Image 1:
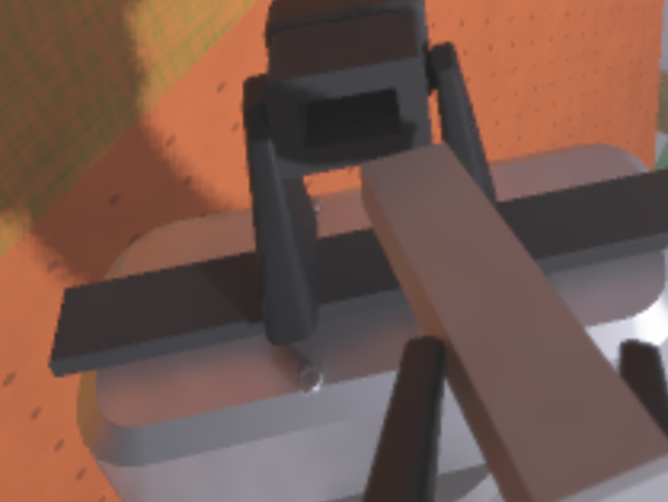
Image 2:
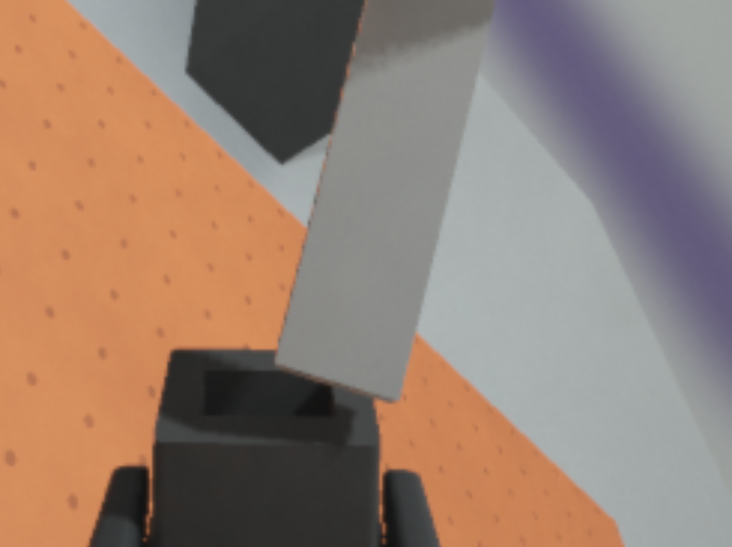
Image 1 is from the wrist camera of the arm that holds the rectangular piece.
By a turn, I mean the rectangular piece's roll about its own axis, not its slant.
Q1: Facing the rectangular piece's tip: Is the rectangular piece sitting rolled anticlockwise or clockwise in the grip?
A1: Clockwise
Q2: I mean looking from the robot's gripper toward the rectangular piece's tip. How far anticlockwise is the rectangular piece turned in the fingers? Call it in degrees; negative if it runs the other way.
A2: 5
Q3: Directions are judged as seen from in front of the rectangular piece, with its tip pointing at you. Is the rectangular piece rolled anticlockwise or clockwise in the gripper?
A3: Clockwise
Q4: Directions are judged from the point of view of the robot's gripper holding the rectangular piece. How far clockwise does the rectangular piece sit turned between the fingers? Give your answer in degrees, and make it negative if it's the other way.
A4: -5
